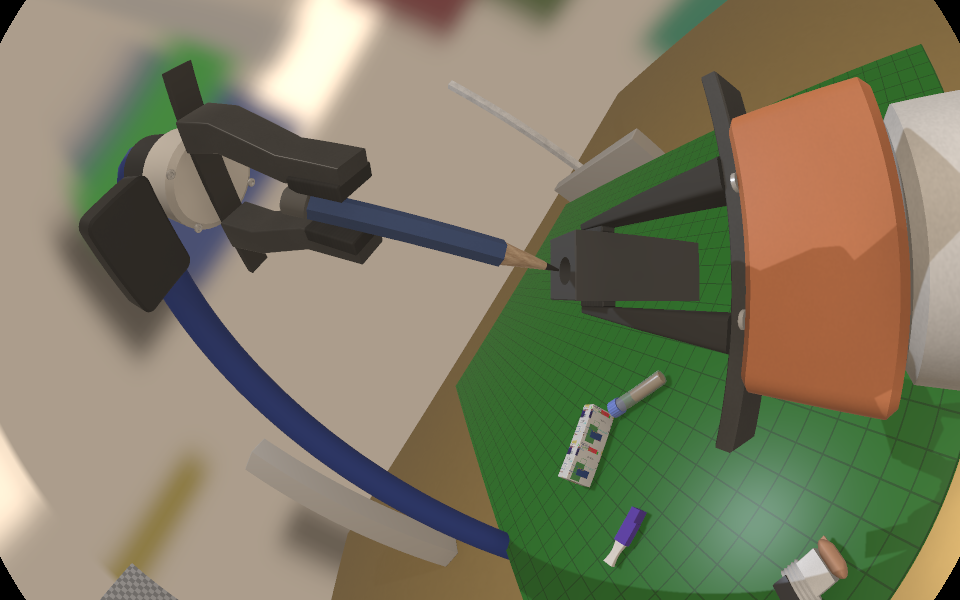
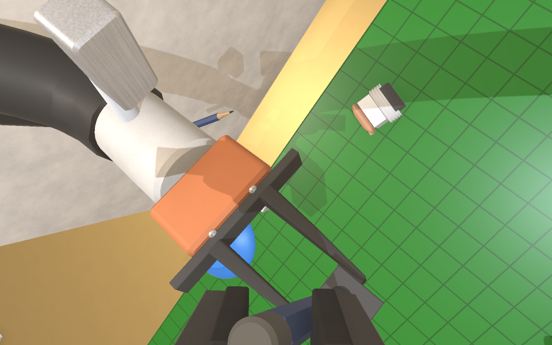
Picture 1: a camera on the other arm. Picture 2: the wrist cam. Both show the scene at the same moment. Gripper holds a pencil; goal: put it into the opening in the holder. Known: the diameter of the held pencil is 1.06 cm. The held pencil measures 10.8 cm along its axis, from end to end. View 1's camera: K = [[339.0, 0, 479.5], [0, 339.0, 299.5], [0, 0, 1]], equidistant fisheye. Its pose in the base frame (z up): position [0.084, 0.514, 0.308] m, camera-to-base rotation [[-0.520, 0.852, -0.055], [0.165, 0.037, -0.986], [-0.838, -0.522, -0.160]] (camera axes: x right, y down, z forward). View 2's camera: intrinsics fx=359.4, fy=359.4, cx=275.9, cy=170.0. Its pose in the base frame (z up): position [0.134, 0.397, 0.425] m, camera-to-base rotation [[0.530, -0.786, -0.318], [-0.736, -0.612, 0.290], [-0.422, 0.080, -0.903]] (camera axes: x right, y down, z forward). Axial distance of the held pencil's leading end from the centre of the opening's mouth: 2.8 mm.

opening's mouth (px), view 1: (564, 271)
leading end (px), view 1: (558, 270)
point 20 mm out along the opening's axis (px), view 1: (517, 269)
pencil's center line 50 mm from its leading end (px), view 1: (438, 235)
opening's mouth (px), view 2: (340, 298)
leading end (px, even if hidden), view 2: (340, 299)
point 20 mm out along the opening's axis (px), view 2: (344, 298)
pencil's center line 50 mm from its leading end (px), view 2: (317, 311)
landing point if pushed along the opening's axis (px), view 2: (340, 299)
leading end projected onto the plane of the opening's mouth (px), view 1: (564, 270)

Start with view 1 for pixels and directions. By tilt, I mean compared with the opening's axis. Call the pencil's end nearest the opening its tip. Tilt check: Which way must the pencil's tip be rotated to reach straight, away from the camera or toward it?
The tip must be rotated 6.3° toward the camera.

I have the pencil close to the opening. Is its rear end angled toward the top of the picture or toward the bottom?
Top

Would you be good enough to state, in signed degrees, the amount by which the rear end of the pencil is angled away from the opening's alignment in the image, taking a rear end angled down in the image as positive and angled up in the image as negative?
-13.3°
